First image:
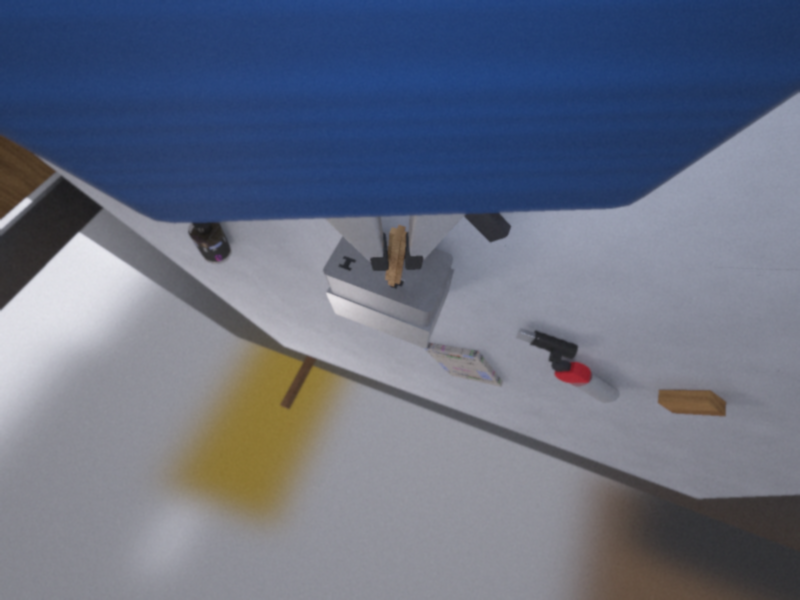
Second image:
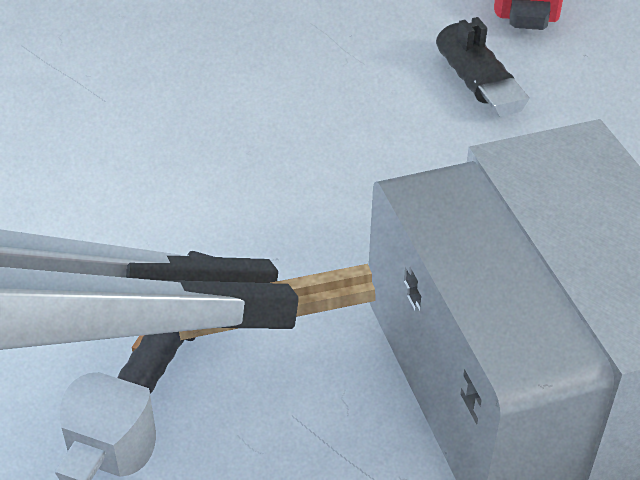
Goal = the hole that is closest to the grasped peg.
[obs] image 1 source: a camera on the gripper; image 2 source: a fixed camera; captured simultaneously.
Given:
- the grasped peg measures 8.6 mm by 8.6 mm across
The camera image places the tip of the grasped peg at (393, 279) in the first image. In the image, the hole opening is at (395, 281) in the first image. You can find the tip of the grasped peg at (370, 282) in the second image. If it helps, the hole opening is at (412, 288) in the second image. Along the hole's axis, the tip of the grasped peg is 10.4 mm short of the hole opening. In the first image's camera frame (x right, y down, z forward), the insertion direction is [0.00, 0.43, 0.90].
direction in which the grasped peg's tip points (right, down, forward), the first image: [-0.09, 0.44, 0.90]
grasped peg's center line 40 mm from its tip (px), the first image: (398, 237)
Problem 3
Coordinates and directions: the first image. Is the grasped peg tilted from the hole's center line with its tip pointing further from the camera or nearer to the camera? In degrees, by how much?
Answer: nearer, 0.1°
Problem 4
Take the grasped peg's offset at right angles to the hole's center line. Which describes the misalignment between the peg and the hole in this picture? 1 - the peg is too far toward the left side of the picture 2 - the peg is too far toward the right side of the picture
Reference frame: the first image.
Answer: 1
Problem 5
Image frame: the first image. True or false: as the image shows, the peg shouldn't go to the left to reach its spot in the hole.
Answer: True
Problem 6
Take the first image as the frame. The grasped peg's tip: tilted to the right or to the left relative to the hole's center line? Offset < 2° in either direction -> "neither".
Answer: left
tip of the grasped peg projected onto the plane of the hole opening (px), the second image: (412, 272)
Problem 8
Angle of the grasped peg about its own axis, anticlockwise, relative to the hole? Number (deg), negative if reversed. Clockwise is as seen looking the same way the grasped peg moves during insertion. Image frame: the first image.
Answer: 4.6
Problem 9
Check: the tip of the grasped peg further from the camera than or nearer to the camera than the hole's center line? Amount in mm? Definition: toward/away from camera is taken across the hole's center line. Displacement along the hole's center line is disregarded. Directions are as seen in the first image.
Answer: nearer, 4.5 mm
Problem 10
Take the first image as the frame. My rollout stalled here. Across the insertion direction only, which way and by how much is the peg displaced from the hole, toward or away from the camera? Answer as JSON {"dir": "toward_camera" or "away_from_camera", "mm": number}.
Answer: {"dir": "toward_camera", "mm": 4.5}
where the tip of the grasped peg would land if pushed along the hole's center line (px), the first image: (393, 287)
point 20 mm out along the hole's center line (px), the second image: (330, 308)
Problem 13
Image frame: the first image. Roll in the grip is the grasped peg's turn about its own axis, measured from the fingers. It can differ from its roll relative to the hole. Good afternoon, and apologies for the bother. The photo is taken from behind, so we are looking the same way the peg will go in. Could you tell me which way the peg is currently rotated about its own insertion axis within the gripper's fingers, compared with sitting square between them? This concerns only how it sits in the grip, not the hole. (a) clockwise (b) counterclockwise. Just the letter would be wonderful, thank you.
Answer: a
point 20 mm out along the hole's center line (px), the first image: (395, 263)
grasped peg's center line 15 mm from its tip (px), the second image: (305, 295)
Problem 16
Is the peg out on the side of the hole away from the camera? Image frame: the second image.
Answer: No
